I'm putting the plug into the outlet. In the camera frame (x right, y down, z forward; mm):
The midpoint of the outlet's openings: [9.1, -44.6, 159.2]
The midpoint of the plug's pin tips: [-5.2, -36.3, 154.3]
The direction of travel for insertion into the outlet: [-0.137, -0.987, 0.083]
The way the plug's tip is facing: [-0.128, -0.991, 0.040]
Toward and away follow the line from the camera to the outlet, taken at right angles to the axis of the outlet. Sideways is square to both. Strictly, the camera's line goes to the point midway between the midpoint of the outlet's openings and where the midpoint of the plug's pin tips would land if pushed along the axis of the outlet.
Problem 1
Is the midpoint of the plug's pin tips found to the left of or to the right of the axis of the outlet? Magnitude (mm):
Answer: left, 15 mm
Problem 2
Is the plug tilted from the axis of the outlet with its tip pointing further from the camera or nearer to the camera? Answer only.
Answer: nearer
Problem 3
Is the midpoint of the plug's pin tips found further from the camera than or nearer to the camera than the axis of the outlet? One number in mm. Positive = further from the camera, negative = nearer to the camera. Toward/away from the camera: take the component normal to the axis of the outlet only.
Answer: -5
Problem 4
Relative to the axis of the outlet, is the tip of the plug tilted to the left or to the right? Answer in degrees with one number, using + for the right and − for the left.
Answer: 1
